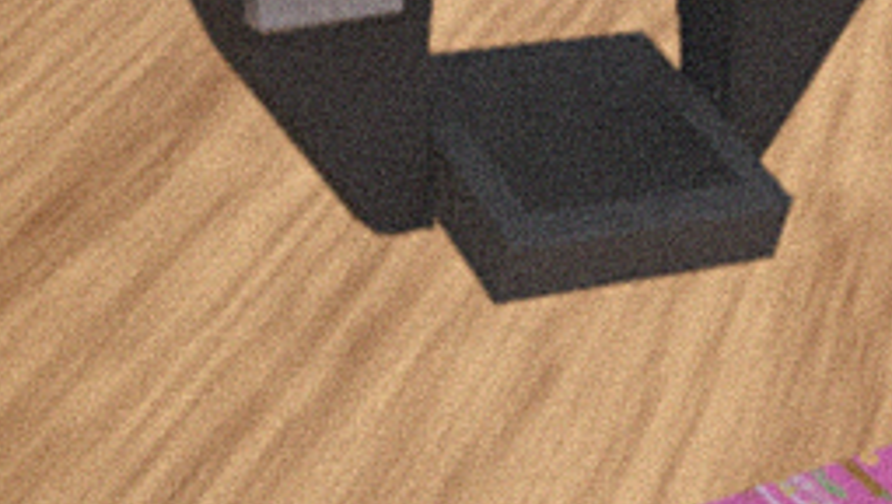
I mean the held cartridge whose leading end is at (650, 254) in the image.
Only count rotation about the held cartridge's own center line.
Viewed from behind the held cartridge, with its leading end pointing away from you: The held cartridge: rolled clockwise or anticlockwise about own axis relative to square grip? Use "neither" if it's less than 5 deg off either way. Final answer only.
neither
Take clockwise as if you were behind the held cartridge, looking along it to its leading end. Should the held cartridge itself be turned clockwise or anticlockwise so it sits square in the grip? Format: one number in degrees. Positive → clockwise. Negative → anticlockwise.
3
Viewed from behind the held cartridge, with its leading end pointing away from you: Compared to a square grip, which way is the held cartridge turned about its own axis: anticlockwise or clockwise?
Anticlockwise
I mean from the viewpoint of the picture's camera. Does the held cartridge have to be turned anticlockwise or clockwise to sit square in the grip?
Anticlockwise
